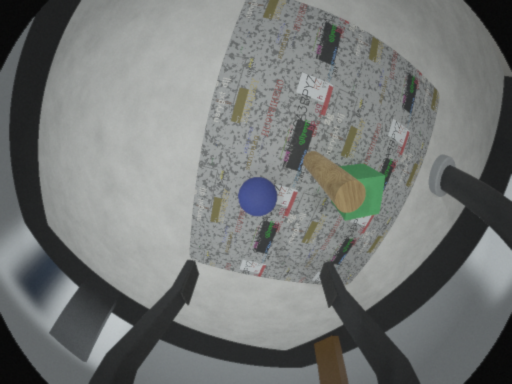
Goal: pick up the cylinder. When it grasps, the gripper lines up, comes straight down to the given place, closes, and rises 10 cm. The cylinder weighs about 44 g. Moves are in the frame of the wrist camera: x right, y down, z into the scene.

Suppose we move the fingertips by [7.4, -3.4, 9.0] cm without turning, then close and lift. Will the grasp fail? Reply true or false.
true

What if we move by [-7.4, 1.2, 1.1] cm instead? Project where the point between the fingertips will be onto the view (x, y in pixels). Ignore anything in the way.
[151, 271]

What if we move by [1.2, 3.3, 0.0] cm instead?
[278, 315]

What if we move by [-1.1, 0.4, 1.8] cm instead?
[241, 264]

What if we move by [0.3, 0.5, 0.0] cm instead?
[264, 279]

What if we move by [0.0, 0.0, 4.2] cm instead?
[258, 247]

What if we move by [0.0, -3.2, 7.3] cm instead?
[257, 203]

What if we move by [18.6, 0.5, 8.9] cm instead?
[397, 228]

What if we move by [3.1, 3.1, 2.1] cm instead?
[301, 293]
